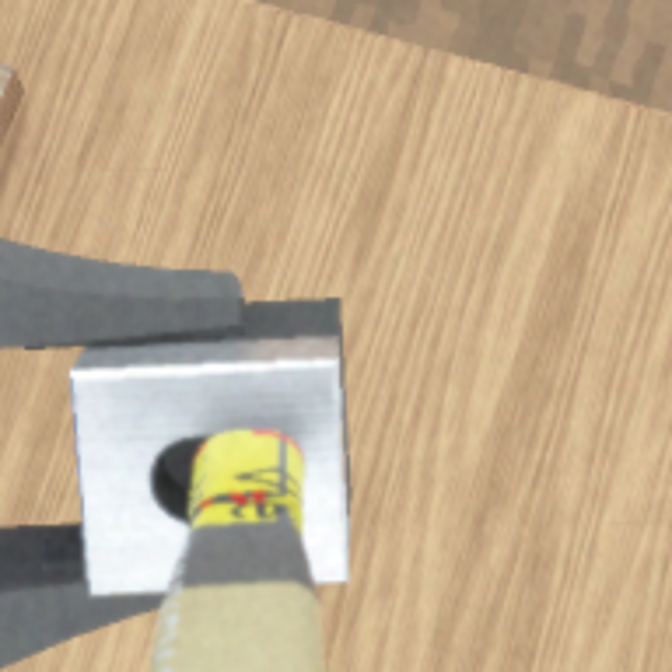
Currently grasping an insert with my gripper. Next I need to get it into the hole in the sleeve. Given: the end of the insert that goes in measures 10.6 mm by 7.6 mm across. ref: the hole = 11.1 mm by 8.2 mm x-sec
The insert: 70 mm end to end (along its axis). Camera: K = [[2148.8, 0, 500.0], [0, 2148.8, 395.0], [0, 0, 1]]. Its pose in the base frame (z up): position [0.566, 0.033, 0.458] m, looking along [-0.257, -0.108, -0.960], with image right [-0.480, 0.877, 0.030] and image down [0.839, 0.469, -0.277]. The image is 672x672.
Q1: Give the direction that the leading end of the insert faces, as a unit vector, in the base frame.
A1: [-0.53, -0.36, -0.77]

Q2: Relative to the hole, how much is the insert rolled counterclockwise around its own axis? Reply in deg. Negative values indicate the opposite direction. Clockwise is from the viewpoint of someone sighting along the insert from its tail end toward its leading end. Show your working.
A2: Across its leading end, its midline runs from (197, 467) to (301, 462)
Matched to the hole, that would run from (197, 467) to (301, 462)
So it's rolled about 0°
=> 0

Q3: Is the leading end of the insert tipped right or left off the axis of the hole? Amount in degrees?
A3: left, 4°

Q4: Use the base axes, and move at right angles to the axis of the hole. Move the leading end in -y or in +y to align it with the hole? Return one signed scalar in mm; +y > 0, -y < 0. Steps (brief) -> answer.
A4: Move right ≈ -3.3 mm, along [-0.30, 0.94, -0.14]
Move away from the camera ≈ 3.0 mm, along [0.86, 0.20, -0.47]
y: -3.3 × 0.94 + 3.0 × 0.2 = -2.5 mm
=> -2.5

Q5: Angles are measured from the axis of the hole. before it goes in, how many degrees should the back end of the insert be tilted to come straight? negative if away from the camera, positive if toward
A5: +10°

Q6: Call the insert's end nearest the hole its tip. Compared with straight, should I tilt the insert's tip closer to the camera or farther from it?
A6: Farther from the camera.

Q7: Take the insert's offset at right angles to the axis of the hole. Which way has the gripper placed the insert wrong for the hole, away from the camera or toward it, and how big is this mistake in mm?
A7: Toward the camera, 3.0 mm.

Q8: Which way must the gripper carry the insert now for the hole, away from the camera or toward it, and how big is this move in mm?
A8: Away from the camera, 3.0 mm.

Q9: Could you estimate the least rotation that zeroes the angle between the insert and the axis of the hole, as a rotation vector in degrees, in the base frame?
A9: [6, -8, -1]

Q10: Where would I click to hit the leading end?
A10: (249, 464)

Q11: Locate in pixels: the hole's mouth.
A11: (210, 480)

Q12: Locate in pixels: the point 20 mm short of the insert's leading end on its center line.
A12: (244, 564)

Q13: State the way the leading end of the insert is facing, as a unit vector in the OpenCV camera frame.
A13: [-0.08, -0.40, 0.91]

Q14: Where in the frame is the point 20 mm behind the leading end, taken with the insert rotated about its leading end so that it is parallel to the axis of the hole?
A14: (237, 525)

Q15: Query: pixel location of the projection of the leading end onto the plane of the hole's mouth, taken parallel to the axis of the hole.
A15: (251, 459)

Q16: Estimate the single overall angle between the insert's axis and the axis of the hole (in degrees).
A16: 11°
